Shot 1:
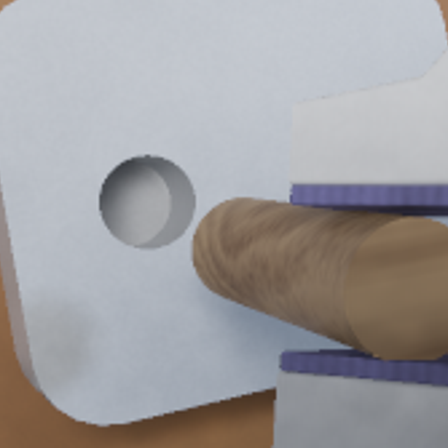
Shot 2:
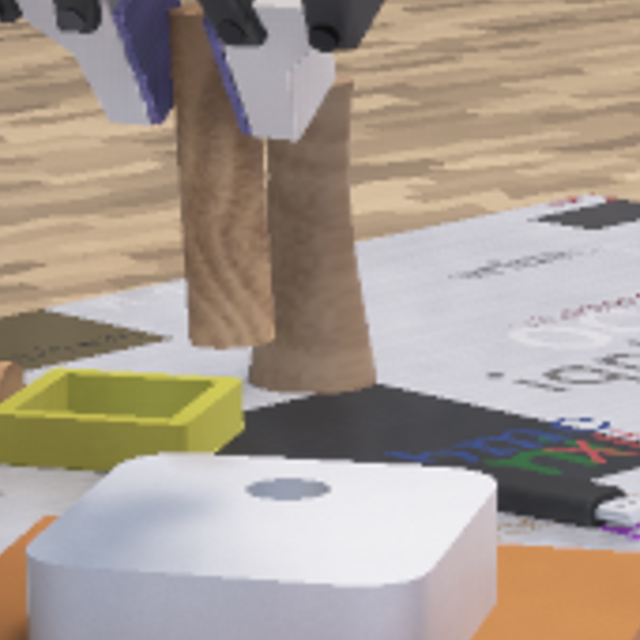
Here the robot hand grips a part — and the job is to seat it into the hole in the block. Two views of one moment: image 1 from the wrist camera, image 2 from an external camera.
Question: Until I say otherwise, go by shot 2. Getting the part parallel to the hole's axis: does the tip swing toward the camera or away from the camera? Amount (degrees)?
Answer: Away, 1 degree
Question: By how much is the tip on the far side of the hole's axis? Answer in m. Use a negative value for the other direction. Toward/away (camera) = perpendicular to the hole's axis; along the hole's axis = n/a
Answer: -0.003
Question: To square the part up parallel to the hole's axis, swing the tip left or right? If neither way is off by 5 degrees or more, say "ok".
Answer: ok
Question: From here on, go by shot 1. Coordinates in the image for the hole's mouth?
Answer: (148, 202)
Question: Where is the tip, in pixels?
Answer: (243, 249)
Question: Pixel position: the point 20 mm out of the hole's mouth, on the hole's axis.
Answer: (182, 200)
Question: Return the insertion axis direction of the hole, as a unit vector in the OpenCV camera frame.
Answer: [-0.48, 0.01, 0.88]
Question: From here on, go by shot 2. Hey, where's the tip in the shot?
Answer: (232, 340)
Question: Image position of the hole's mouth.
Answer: (287, 489)
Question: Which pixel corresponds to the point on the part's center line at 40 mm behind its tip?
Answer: (216, 89)
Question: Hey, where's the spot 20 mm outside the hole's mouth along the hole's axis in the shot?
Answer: (285, 367)
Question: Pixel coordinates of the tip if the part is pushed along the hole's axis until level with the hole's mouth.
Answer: (235, 495)
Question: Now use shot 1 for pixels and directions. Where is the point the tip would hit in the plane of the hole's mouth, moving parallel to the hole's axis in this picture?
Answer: (193, 244)
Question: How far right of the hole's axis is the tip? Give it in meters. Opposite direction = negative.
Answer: 0.006
